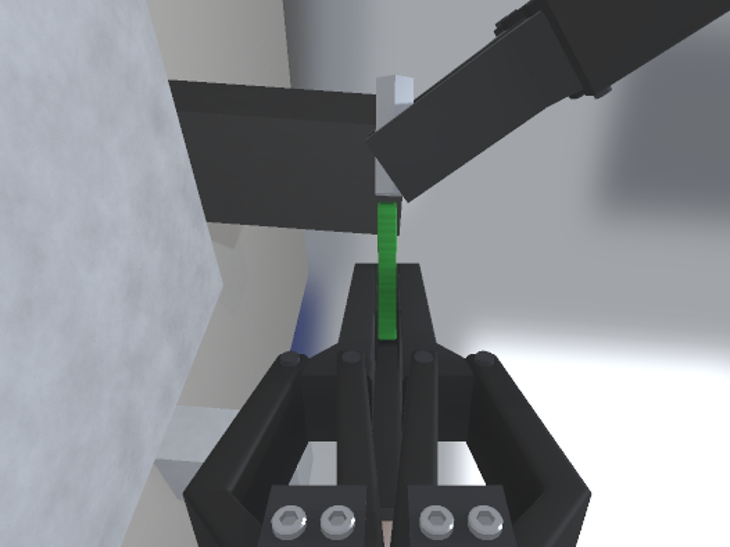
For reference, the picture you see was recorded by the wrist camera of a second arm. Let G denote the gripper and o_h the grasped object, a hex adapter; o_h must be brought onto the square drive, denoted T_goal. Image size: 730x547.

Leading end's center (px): (393, 194)
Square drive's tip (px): (387, 203)
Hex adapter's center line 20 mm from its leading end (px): (394, 131)
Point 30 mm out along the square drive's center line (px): (387, 106)
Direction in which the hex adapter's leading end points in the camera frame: [-0.01, 0.99, 0.13]
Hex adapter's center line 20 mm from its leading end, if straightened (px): (393, 130)
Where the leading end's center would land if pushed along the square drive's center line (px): (393, 203)

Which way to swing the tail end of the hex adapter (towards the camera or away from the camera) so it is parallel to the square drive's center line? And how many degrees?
14 degrees towards

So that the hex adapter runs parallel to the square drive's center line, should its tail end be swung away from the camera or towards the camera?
Towards

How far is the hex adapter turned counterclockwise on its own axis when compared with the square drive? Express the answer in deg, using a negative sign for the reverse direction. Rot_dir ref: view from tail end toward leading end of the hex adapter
-30

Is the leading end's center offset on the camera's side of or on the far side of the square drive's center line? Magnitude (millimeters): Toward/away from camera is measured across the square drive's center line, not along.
Unclear from this view: somewhere between 3 mm to the camera's side and 8 mm to the far side. I'd look again from closer, or from another side.
